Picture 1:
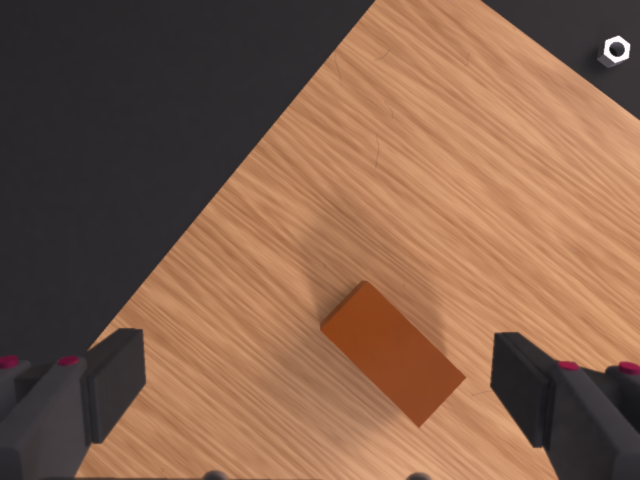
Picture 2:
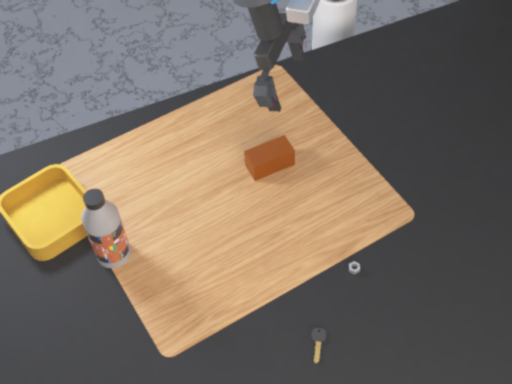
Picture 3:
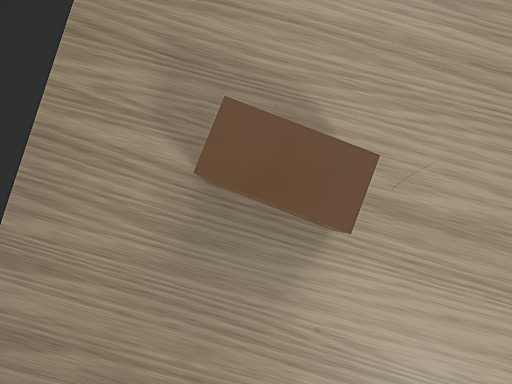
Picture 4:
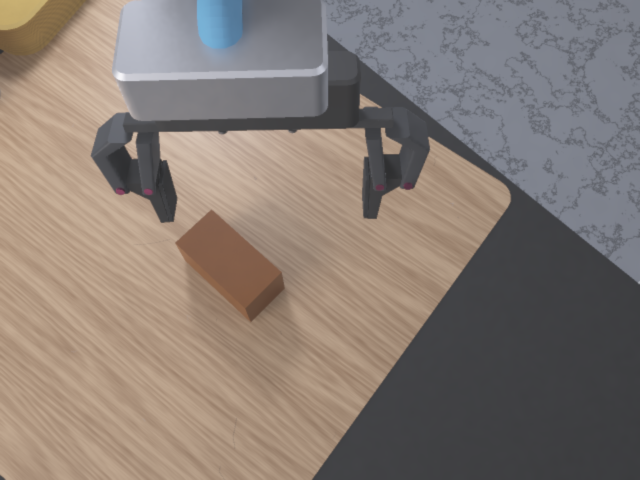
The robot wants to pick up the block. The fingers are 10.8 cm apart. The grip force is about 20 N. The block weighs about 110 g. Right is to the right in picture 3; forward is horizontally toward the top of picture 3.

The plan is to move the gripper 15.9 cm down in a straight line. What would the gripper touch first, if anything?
The block
